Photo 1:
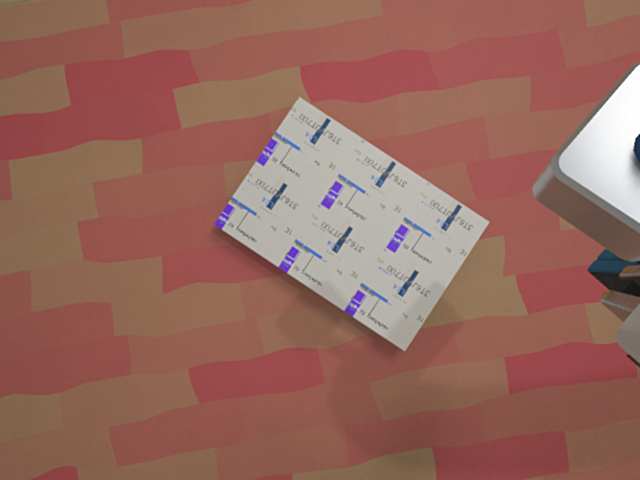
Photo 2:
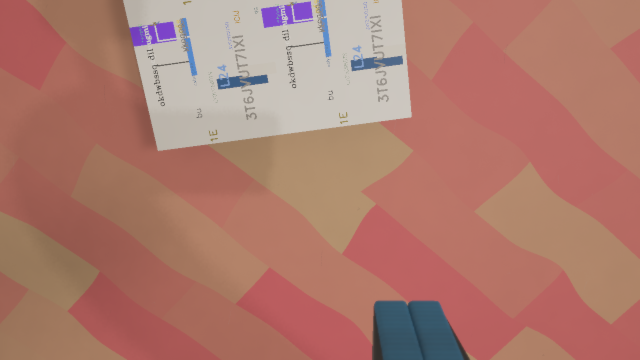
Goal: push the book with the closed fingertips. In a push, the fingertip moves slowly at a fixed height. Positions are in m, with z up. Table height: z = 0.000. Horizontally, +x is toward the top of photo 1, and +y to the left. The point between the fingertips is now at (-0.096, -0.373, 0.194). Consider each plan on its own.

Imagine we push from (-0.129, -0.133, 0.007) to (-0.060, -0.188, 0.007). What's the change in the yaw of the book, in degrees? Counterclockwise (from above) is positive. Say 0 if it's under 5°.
-18

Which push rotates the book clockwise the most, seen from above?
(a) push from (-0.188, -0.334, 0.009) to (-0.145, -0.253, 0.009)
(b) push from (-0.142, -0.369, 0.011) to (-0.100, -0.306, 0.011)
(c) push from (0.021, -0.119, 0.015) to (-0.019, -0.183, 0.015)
(a)

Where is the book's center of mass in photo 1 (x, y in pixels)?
(350, 223)

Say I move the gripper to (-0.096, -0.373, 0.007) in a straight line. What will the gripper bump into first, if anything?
Nothing

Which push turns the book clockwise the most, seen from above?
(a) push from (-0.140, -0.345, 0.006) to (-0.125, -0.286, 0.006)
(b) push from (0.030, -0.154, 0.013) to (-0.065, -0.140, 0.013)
(a)

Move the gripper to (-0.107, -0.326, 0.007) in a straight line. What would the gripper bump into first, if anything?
The book

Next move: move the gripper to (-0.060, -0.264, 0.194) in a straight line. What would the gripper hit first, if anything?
Nothing

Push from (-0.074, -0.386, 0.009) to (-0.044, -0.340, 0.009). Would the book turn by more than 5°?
Yes.

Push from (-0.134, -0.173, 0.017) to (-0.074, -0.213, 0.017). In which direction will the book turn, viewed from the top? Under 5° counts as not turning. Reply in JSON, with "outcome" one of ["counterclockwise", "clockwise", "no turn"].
{"outcome": "clockwise"}

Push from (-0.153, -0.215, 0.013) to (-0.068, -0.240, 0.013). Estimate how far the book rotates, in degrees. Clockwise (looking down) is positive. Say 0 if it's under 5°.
0
